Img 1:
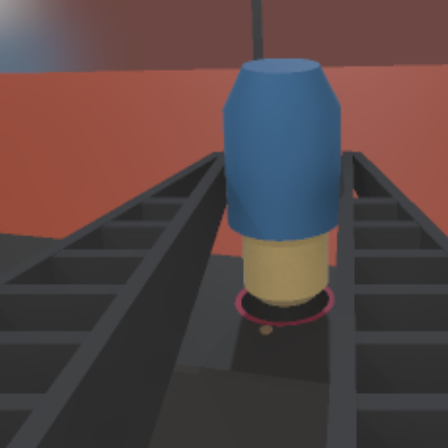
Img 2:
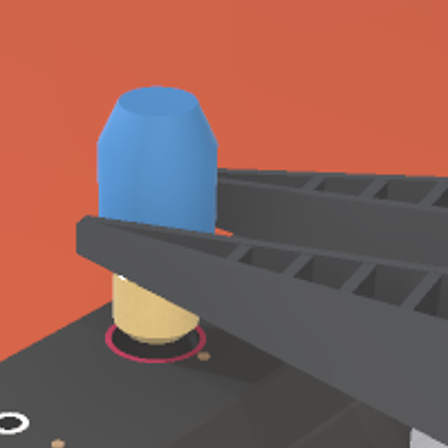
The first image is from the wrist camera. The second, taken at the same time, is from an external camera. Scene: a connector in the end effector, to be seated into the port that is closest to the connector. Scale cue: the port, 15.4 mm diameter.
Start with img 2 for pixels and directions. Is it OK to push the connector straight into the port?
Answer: Yes. It's lined up and straight, so push it straight in.
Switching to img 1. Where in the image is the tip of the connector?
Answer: x=286, y=291
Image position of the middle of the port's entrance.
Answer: x=285, y=299
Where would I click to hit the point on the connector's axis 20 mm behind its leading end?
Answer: x=284, y=184
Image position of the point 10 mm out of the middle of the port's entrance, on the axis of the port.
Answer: x=283, y=247
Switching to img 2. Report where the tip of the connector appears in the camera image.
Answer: x=156, y=329
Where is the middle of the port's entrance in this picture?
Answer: x=155, y=337
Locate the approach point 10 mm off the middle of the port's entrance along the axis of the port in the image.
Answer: x=156, y=285
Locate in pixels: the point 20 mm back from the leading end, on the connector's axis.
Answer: x=157, y=221
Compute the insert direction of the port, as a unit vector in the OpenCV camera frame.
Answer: [-0.01, 0.79, 0.61]
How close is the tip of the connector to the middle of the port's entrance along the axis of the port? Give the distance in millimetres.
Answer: 2 mm
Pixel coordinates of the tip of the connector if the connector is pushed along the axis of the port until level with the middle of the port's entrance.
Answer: x=156, y=337
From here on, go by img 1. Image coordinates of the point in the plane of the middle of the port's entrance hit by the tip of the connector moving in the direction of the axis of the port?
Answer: x=286, y=299
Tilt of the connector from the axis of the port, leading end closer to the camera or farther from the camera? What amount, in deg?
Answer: 0°
